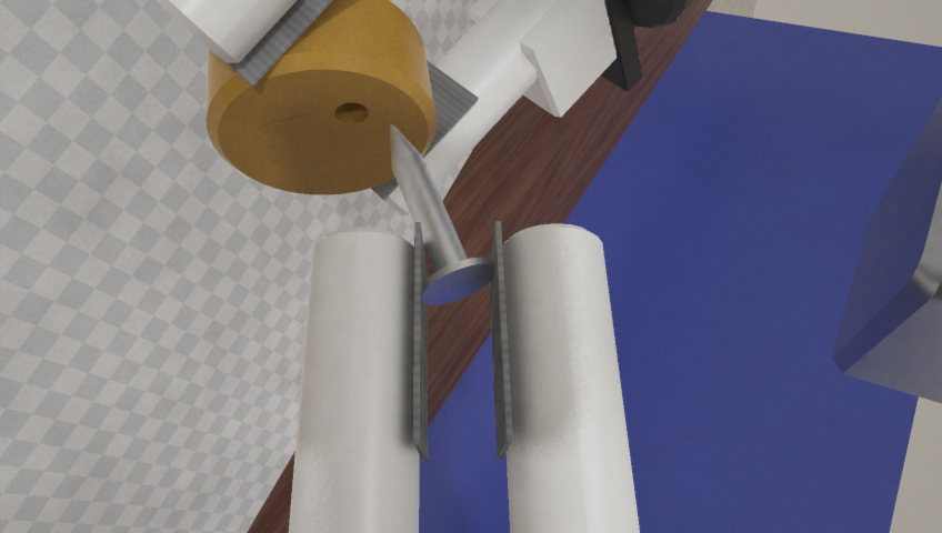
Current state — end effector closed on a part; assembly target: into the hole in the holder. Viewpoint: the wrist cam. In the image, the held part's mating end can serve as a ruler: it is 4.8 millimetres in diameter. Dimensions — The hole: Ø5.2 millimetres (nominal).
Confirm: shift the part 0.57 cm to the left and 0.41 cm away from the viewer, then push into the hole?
No. Tilt the part's tail end 13° to the left, pivoting on its leading end. Then make that move, and guide it straight in.
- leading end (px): (391, 126)
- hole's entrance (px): (351, 113)
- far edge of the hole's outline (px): (353, 124)
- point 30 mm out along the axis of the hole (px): (370, 289)
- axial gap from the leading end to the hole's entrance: 0.61 cm
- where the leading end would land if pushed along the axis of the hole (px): (387, 93)
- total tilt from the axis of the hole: 13°
